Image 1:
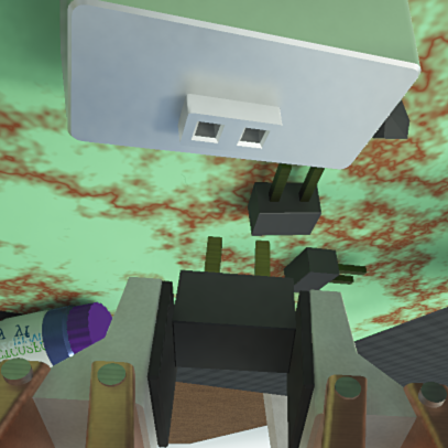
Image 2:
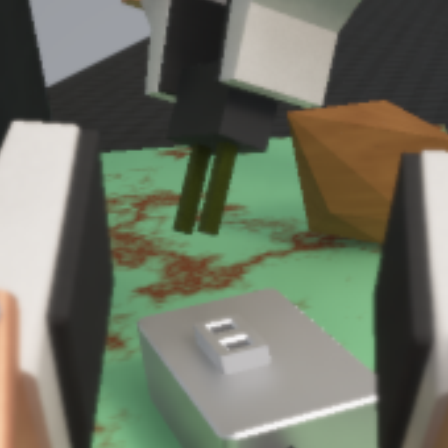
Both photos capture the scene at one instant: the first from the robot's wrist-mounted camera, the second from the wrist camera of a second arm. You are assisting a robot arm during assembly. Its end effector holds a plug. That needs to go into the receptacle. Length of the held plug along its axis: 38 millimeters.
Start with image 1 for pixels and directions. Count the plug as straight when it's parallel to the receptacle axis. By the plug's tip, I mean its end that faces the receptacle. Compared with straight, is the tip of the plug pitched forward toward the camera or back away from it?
The tip is pitched back away from the camera.

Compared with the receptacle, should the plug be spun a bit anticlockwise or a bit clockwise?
clockwise

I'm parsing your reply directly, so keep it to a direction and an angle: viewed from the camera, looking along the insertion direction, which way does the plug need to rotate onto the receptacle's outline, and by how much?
clockwise 13°

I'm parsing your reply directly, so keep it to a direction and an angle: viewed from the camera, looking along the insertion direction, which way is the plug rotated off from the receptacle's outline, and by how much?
counterclockwise 13°

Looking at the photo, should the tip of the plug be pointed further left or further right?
It should be pointed further left.

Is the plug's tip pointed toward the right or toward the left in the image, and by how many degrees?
Toward the right, 6°

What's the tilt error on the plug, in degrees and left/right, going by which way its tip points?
6° right

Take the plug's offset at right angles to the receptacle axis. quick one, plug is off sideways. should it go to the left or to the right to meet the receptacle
to the right

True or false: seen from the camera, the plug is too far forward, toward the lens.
False

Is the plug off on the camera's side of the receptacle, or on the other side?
the other side

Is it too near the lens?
No
